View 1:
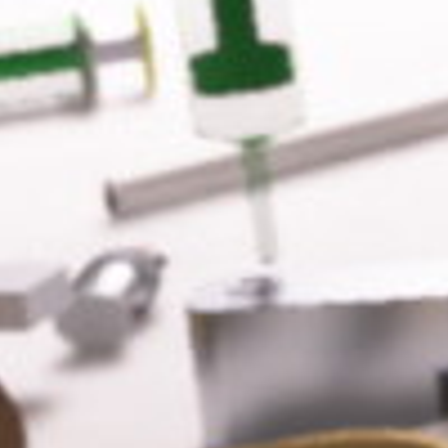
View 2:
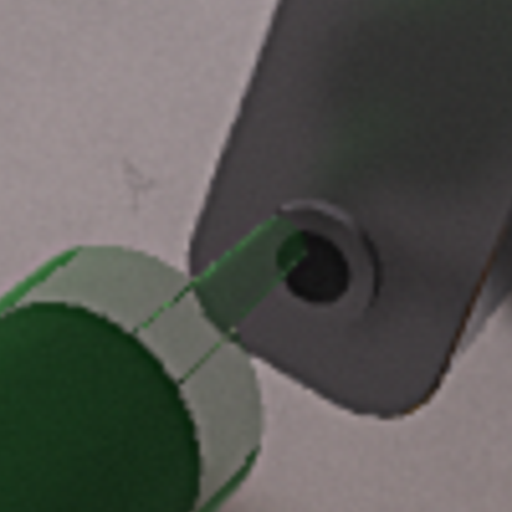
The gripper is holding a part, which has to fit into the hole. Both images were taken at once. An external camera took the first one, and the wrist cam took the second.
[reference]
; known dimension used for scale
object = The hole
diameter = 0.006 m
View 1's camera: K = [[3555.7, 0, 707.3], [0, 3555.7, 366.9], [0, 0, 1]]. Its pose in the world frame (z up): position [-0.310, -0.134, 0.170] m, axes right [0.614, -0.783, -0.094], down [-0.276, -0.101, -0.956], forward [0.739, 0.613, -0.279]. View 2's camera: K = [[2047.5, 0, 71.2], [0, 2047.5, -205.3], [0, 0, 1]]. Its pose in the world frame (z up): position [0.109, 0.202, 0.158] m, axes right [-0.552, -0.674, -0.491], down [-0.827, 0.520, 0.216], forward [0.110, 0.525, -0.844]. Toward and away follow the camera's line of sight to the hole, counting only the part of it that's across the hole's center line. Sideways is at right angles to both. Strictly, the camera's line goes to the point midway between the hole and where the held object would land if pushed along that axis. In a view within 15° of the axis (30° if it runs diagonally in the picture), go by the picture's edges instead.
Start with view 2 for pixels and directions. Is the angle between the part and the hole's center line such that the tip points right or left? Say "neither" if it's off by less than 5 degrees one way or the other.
neither
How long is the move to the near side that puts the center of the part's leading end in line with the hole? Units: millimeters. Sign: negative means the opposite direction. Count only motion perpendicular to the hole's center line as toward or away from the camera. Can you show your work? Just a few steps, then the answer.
View 2: tip at [282, 240], hole at [313, 268]
View 1: tip at [269, 261], hole at [254, 280]
Let g be the gap along the axis, d the offset away from view 2's camera, and s the offset to the right in view 2
s ≈ -3.0 mm
In view 2 it looks 0.2 mm out along the axis: 0.57 g + 0.82 d + 0.01 s = 0.2
In view 1 it looks 2.8 mm out along the axis: 0.97 g + 0.13 d - 0.2 s = 2.8
Solving: g = 2.5 mm, d = -1.4 mm
Final answer: -1.4
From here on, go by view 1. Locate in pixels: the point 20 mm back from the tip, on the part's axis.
[252, 144]
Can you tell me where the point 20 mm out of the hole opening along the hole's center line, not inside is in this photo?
[238, 164]
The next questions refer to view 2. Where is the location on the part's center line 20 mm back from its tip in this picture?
[154, 360]
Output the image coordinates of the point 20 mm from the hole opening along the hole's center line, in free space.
[198, 389]
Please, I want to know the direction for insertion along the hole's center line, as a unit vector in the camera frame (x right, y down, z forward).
[0.49, -0.22, 0.84]
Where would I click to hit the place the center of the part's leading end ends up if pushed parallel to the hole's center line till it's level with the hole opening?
[295, 227]
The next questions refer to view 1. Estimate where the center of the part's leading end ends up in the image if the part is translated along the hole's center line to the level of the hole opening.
[271, 275]
